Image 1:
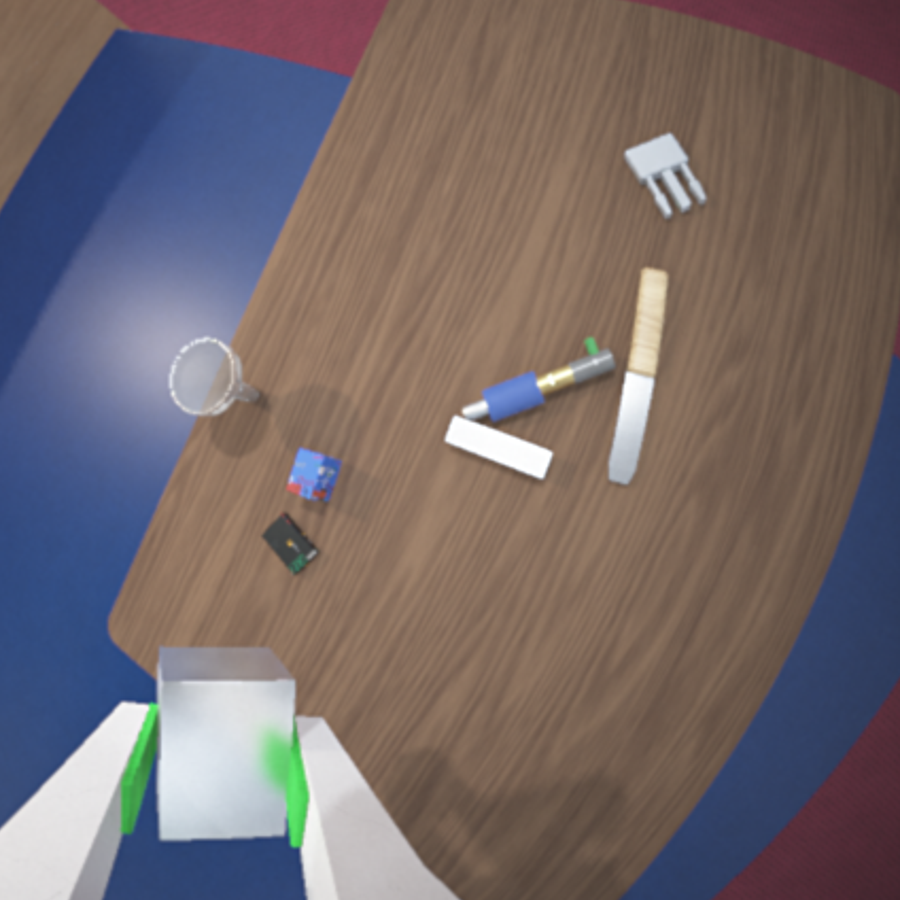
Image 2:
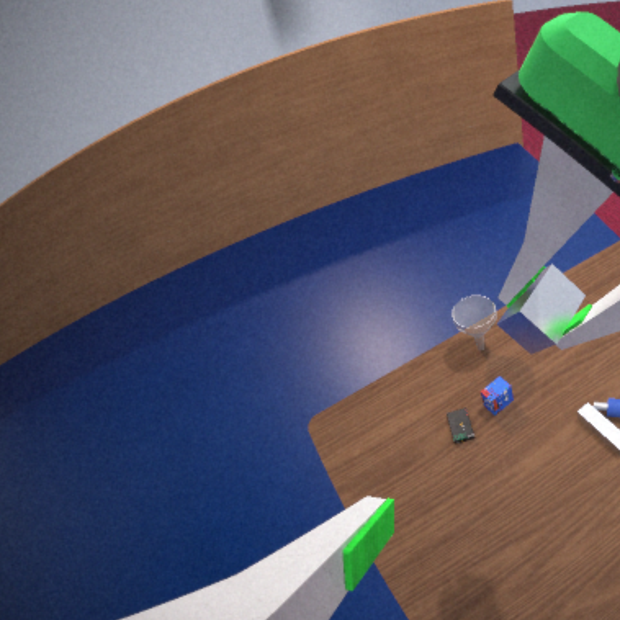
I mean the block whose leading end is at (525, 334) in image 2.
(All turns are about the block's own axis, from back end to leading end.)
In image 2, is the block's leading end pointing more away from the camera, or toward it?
toward

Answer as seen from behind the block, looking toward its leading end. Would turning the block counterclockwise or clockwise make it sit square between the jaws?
clockwise

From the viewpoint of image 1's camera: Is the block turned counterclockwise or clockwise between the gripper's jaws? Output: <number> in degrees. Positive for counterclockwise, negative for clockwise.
8

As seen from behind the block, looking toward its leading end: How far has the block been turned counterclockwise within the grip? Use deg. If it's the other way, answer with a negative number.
8
